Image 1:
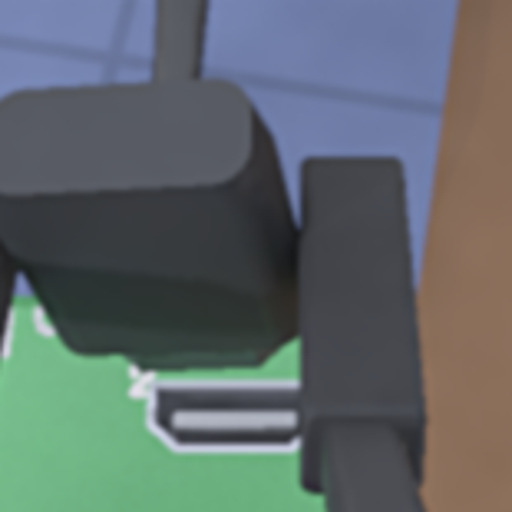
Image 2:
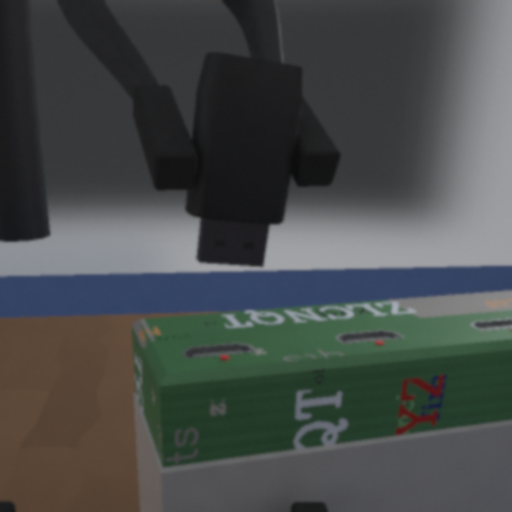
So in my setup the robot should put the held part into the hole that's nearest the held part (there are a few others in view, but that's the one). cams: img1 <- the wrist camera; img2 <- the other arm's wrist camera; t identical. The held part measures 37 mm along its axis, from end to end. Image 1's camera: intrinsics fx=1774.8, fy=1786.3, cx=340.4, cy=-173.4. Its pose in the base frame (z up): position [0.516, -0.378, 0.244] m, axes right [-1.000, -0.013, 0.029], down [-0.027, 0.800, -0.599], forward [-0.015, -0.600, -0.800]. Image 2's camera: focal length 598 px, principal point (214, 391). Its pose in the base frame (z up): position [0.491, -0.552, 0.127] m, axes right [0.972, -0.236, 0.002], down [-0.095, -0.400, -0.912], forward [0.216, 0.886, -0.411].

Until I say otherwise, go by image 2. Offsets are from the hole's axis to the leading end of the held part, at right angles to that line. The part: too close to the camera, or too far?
Too far

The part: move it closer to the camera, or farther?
Closer

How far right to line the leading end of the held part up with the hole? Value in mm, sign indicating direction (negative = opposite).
-2.1

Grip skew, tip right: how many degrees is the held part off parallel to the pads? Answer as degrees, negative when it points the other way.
-7

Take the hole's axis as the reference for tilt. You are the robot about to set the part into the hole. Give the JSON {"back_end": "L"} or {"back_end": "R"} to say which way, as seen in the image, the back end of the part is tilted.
{"back_end": "R"}

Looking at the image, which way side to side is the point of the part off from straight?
Left

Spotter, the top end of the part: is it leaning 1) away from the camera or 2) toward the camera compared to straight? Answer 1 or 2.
1

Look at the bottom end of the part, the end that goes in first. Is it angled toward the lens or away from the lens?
toward

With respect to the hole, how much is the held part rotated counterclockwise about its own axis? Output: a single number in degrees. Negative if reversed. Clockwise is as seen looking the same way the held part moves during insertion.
0
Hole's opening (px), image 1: (234, 416)
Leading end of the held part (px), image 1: (202, 345)
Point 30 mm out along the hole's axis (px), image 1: (227, 286)
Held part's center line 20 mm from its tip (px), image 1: (160, 244)
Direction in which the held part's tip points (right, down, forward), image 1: [0.09, 0.60, 0.80]
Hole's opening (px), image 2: (217, 349)
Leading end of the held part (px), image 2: (228, 263)
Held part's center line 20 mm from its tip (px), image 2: (241, 161)
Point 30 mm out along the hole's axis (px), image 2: (218, 208)
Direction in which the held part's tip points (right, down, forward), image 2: [-0.12, 0.92, 0.38]
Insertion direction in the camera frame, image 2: [0.00, 0.91, 0.41]
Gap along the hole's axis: 18.9 mm
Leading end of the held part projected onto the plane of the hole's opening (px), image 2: (227, 348)
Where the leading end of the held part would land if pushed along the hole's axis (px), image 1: (209, 421)
